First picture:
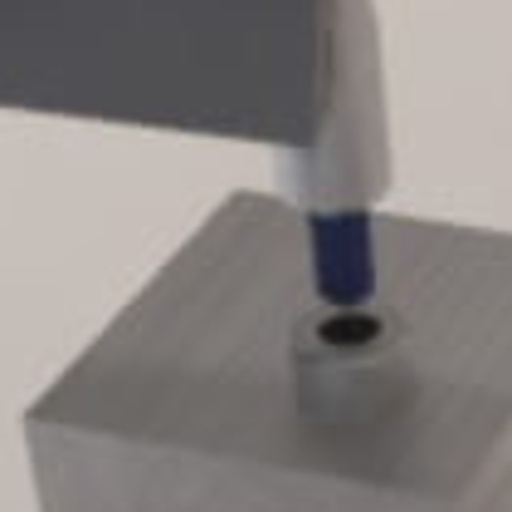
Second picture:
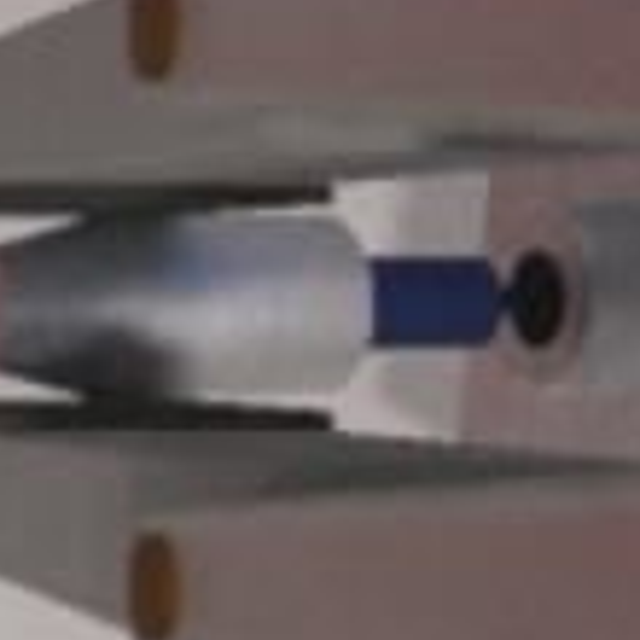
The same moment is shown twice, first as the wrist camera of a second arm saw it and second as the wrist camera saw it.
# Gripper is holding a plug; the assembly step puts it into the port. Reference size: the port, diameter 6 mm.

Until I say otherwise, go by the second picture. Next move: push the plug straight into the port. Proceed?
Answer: Yes. It's lined up and straight, so push it straight in.
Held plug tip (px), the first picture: (346, 296)
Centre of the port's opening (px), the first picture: (349, 329)
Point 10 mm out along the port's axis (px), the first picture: (338, 230)
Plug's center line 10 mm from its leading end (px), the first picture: (336, 194)
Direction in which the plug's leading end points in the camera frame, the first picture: [0.02, 0.74, 0.67]
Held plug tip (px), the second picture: (487, 301)
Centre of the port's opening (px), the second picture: (537, 298)
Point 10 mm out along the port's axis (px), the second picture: (390, 301)
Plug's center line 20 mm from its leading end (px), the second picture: (186, 306)
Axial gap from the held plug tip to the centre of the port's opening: 3 mm
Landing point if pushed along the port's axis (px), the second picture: (536, 300)
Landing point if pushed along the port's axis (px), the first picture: (350, 329)
